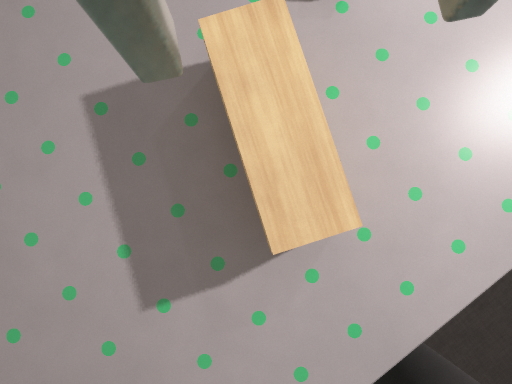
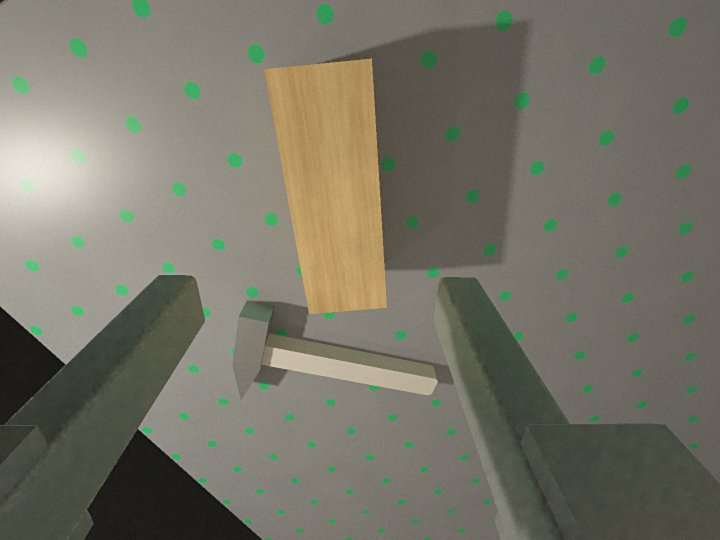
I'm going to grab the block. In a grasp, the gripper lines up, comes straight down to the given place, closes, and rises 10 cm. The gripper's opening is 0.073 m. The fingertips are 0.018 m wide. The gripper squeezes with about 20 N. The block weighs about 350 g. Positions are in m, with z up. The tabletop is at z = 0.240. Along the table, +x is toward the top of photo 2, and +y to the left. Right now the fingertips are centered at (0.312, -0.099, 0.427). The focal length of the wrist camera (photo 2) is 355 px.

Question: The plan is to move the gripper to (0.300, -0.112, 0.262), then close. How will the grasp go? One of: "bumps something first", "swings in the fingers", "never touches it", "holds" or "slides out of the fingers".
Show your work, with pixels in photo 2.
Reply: Open fingertips: (308, 192) and (406, 194)
Their height above the table: 0.022 m
Way in: a finger hits the block at (296, 199).
Answer: bumps something first

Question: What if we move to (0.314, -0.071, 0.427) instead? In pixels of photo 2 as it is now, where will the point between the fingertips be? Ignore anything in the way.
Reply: (229, 292)

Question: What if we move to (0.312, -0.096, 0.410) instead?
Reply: (315, 275)

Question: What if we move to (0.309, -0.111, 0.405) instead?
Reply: (357, 272)

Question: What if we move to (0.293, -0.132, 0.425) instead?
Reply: (419, 342)
